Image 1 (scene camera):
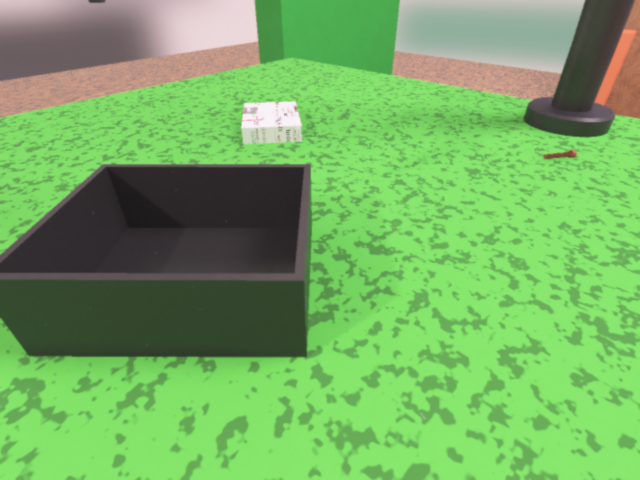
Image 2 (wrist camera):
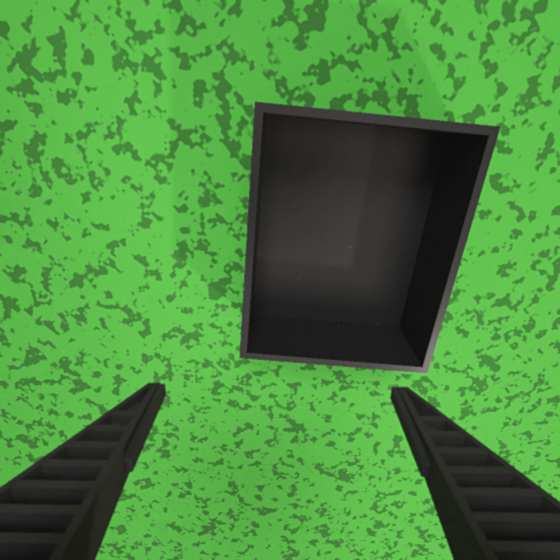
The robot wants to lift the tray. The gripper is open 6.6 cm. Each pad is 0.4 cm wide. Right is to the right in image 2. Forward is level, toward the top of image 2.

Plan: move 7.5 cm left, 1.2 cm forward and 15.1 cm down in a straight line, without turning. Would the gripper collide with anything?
Yes
